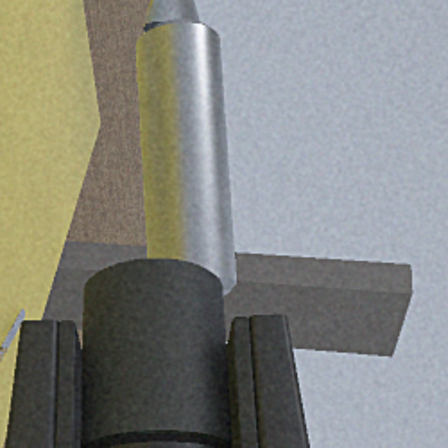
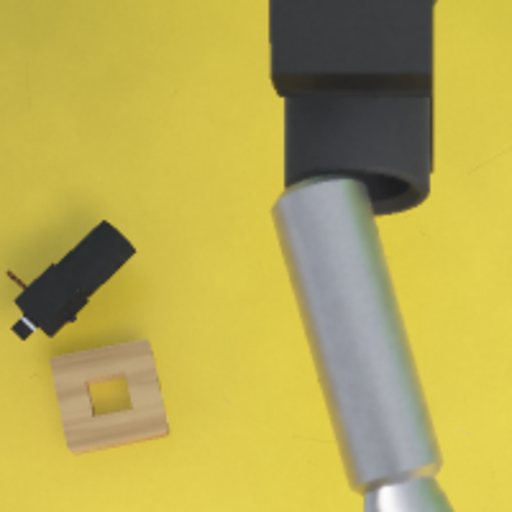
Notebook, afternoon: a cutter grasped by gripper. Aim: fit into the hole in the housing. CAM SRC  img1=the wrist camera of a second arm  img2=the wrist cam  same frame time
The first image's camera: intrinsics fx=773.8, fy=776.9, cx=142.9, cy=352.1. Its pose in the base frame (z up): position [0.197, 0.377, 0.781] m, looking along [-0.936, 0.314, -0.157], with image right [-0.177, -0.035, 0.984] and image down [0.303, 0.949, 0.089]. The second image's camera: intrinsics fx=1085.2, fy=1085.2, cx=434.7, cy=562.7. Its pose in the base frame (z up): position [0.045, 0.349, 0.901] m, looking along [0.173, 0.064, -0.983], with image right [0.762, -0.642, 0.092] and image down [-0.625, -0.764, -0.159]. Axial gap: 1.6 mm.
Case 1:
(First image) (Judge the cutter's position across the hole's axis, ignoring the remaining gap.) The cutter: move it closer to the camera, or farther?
Closer
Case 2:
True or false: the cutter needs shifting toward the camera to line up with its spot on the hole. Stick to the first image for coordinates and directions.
True
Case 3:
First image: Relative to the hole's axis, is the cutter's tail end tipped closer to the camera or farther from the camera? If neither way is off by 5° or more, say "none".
Closer
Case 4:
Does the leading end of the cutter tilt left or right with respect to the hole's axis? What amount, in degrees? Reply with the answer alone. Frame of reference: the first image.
Right, 1.4°
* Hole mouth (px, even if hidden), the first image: (152, 290)
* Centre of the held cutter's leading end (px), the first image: (193, 294)
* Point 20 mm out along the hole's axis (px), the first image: (150, 168)
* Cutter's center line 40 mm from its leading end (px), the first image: (177, 31)
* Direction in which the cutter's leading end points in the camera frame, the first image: [0.05, 0.99, -0.10]
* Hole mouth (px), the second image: (357, 194)
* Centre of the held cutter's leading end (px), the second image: (315, 190)
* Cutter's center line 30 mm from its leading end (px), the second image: (380, 416)
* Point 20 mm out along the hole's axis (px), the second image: (357, 343)
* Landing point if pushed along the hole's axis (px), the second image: (315, 178)
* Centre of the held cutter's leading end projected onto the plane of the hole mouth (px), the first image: (193, 304)
